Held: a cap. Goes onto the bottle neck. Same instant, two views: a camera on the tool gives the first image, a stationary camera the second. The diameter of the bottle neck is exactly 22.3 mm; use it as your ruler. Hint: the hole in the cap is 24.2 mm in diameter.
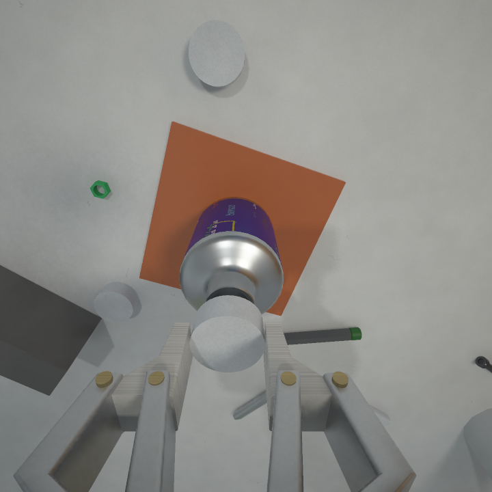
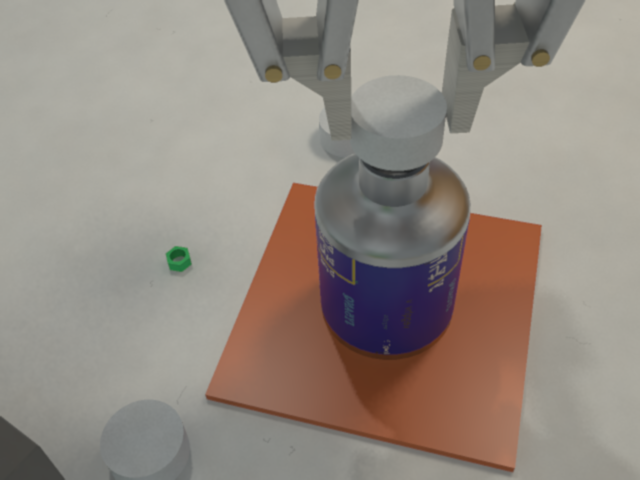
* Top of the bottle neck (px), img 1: (229, 307)
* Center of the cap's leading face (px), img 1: (229, 322)
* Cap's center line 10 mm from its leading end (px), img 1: (227, 340)
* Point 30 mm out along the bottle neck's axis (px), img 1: (225, 362)
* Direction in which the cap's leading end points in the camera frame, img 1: [0.00, -0.44, 0.90]
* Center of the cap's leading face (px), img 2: (396, 138)
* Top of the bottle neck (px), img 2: (394, 154)
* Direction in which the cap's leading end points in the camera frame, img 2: [0.04, 0.64, 0.77]
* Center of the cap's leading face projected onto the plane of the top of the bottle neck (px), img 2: (395, 157)
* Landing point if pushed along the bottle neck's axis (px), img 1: (229, 310)
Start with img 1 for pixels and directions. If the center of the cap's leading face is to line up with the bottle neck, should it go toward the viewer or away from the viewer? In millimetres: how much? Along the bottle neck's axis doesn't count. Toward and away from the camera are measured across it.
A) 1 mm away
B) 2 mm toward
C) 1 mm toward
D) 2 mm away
B
